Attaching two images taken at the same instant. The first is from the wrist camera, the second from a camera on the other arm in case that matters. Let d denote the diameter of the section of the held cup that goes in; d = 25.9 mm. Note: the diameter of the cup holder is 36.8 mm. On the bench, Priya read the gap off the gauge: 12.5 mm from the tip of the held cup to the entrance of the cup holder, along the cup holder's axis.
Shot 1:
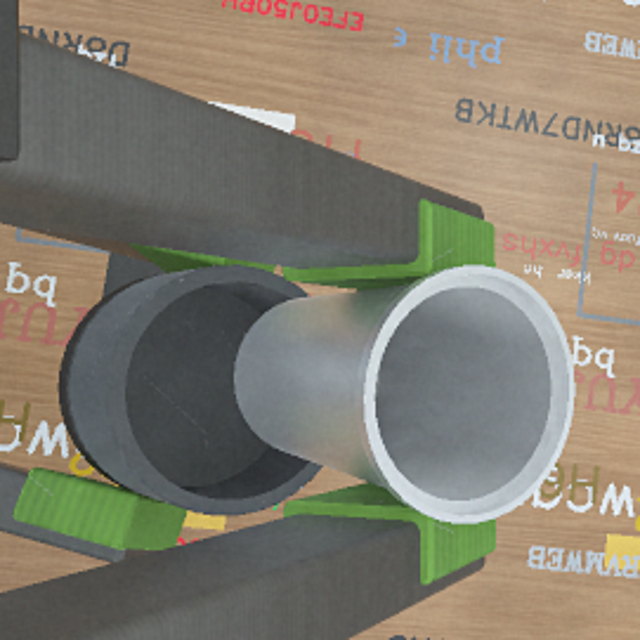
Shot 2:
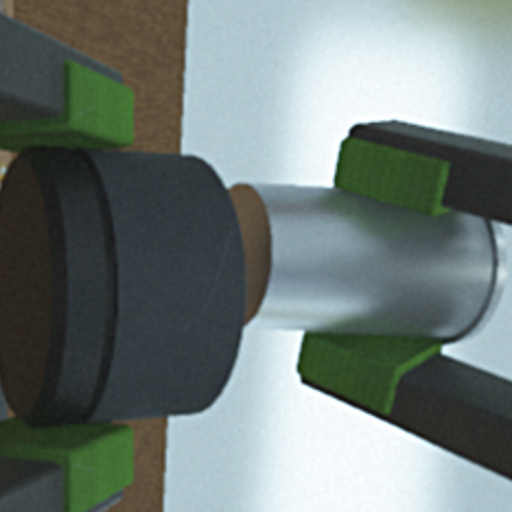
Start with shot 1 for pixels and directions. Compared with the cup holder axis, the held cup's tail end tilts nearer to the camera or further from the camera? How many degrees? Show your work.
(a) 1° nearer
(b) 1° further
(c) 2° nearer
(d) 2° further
If it were straight, the held cup would be seen about 28° from end-on
It's seen about 26° from end-on
Its tail end leans 28 - 26 = 2° nearer to the camera, so its tip points further from the camera
Answer: c
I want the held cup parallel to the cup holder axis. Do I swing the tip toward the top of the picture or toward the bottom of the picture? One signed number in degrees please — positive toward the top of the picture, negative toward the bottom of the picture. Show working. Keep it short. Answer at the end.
Tip at (311, 376)
30 mm back along its center line: (409, 387)
If it were straight, that would be at (415, 381)
The difference has a component of 5.8 px toward the bottom of the picture
At about 7.21 px/mm, that's 5.8 / 7.21 = 0.8 mm
Its tail end leans asin(0.8 / 30) = 2° that way, so its tip points toward the top of the picture
Answer: -2
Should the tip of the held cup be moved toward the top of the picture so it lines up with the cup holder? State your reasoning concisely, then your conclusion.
Tip at (311, 376), cup holder at (240, 390)
Gap along the axis ≈ 12.5 mm
Pushed straight in, it lands at (277, 374)
Its miss has a component of 18.7 px toward the top of the picture
Scale that way ≈ 5.84 px/mm
Offset = 18.7 / 5.84 = 3.2 mm
Answer: No
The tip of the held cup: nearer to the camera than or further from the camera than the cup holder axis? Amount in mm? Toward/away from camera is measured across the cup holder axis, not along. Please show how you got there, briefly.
Shot 1: tip at (311, 376), cup holder at (240, 390)
Shot 2: tip at (236, 255), cup holder at (185, 284)
Let g be the gap along the axis, d the offset away from shot 1's camera, and s the offset downward in shot 1
s ≈ -3.2 mm
In shot 1 it looks 10.8 mm out along the axis: 0.4 g + 0.91 d + 0.02 s = 10.8
In shot 2 it looks 9.2 mm out along the axis: 0.91 g - 0.4 d - 0.12 s = 9.2
Solving: g = 12.5 mm, d = 6.4 mm
Answer: 6.4 mm further
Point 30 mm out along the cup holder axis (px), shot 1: (328, 398)
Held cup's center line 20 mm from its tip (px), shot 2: (332, 259)
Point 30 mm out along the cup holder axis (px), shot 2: (336, 282)
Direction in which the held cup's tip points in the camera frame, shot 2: [-0.92, -0.03, -0.39]
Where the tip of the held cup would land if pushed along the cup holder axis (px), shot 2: (171, 255)
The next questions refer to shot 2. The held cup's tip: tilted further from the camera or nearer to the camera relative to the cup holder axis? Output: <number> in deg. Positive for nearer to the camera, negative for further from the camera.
-1
